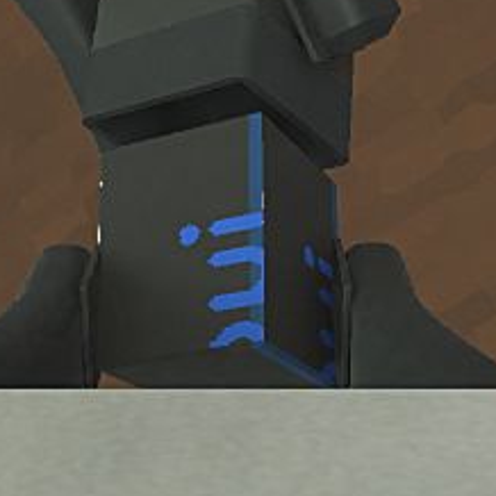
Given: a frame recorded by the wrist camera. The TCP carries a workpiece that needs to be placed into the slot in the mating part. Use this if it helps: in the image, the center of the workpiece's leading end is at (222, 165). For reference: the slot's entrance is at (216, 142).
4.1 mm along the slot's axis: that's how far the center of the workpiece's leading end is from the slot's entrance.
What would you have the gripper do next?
Tilt the workpiece's tail end 5 deg to the left, pivoting on its leading end. Twist it 7 deg anticlockwise, as seen from its tail end. Move the workpiece 1.0 mm to the left and 1.7 mm away from the viewer. Then slide it straight in.
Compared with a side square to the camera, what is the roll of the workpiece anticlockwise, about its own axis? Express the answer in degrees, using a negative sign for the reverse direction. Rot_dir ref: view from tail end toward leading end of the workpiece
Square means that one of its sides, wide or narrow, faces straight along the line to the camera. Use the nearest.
28
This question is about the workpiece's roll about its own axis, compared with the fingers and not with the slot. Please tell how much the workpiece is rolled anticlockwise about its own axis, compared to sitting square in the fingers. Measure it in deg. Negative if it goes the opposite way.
26
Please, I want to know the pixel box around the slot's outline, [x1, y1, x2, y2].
[89, 81, 341, 191]
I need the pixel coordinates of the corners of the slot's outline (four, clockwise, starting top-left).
(89, 122), (240, 81), (341, 161), (196, 191)
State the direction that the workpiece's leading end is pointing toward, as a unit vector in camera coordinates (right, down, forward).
[0.01, -0.93, 0.37]
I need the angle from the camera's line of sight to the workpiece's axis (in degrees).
64 deg
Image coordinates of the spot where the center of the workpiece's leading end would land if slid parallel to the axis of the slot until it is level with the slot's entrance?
(224, 137)
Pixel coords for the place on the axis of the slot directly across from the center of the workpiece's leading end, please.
(214, 169)
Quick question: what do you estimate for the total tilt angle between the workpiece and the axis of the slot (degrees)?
5 deg
